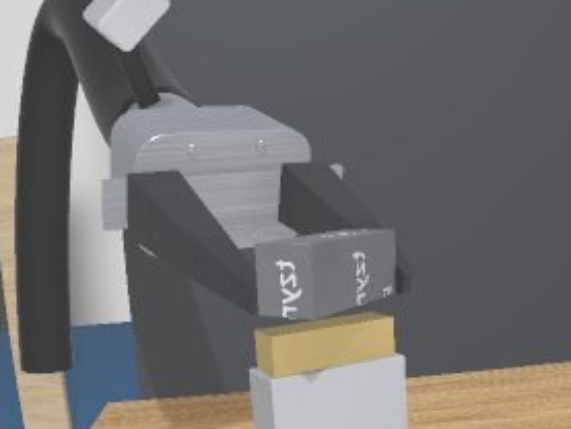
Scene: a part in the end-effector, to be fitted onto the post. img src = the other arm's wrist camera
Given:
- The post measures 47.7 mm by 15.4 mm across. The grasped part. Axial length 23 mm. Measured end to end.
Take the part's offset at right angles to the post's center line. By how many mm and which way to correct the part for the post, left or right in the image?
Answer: 3.1 mm left
